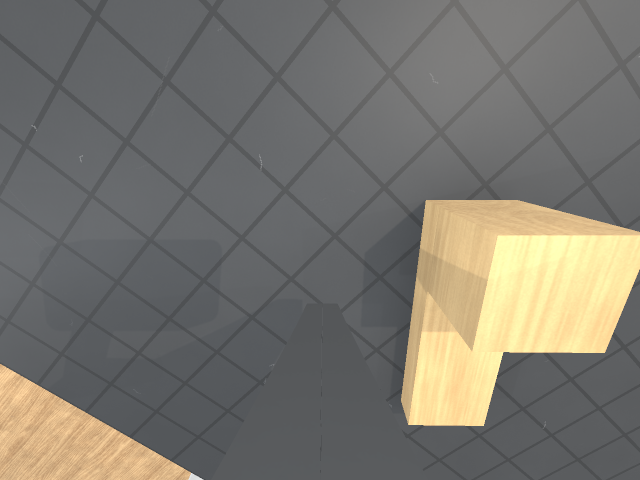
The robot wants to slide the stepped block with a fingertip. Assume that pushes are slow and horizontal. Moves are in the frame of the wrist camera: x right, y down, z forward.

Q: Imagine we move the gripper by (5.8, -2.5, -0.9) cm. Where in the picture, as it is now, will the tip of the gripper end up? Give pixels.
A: (468, 257)

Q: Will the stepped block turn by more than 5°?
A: Yes

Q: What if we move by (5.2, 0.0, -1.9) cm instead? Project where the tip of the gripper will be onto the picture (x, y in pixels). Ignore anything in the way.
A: (466, 328)

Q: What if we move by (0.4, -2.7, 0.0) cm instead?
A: (331, 252)

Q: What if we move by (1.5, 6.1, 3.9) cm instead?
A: (346, 400)
